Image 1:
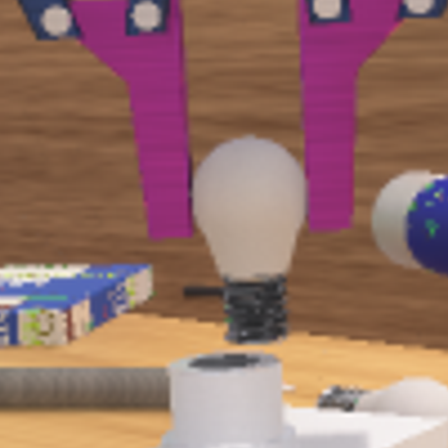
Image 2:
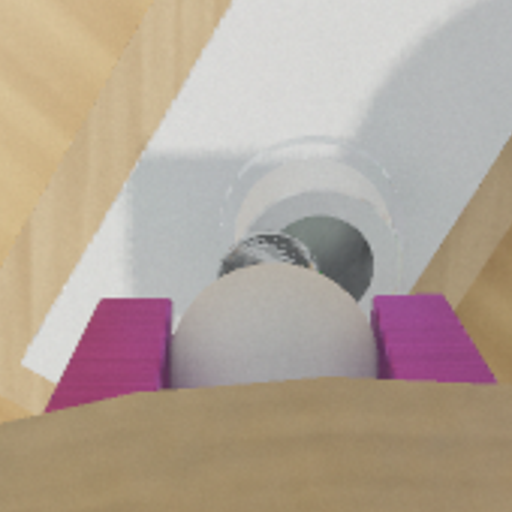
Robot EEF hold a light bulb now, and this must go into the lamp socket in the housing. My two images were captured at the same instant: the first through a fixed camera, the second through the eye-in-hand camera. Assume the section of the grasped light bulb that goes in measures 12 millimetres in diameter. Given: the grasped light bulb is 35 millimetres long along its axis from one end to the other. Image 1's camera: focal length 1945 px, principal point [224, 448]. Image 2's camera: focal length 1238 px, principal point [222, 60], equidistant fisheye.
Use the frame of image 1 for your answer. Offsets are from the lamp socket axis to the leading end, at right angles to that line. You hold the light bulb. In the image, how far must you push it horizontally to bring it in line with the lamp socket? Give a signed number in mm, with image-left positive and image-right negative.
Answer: +6 mm

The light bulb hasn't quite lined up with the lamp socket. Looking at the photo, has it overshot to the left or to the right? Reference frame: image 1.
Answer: It has overshot to the right.

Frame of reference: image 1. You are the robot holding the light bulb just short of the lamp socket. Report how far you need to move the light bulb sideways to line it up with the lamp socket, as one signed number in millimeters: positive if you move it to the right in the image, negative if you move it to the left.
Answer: -6 mm

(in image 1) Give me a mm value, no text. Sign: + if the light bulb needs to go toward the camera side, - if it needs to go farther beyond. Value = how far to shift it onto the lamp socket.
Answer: -1
